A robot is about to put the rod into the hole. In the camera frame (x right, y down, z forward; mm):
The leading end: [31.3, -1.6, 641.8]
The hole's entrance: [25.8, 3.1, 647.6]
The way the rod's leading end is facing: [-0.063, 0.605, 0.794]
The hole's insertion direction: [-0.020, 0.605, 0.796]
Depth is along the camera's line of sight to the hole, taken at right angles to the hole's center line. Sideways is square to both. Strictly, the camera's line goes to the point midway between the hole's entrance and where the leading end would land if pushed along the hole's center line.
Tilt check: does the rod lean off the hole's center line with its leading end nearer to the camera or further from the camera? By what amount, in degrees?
0°
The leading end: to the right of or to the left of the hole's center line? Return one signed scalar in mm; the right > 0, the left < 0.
5.2
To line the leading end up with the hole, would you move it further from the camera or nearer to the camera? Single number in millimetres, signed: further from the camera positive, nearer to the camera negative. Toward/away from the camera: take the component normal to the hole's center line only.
-0.7
